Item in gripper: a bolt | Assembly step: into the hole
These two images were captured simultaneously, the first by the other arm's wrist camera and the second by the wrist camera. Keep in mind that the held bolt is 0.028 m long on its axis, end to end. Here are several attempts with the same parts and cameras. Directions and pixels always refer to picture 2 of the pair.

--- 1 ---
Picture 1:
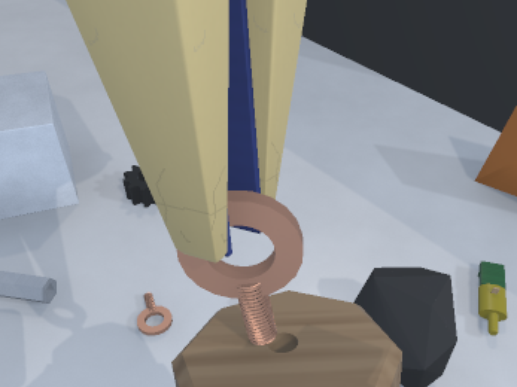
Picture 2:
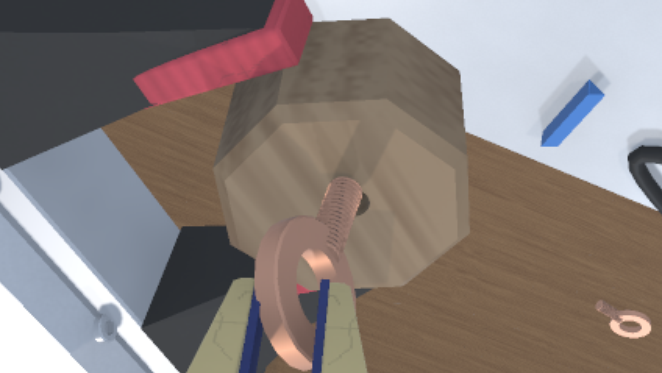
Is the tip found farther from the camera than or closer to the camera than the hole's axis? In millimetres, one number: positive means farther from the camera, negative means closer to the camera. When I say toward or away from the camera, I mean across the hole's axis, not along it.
-3
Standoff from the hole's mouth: 1 mm

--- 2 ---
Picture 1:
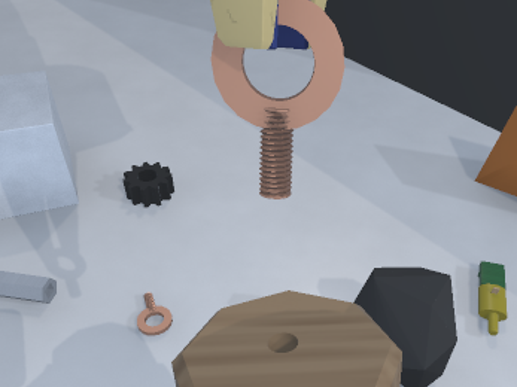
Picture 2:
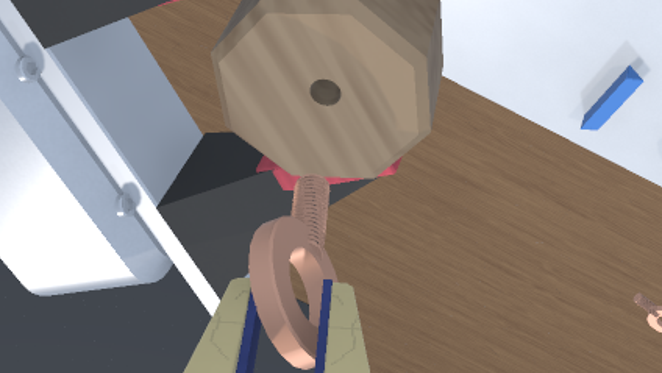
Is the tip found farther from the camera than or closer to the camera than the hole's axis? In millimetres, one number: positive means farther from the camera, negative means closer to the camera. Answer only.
-3
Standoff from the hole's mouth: 25 mm

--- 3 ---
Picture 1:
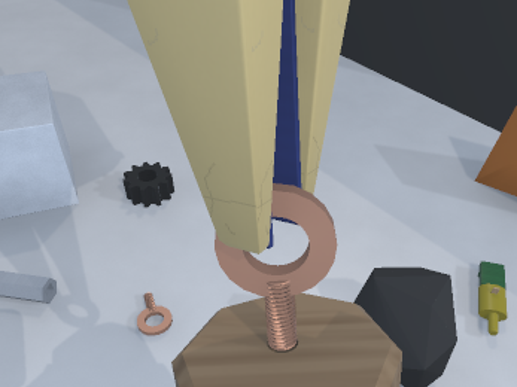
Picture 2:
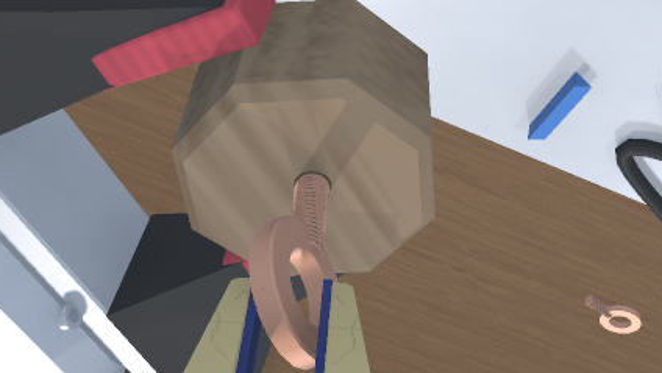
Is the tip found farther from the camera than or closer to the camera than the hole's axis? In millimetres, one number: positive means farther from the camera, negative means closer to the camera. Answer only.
0
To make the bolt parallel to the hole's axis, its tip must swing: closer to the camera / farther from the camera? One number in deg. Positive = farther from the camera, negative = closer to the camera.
0
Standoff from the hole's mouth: 0 mm
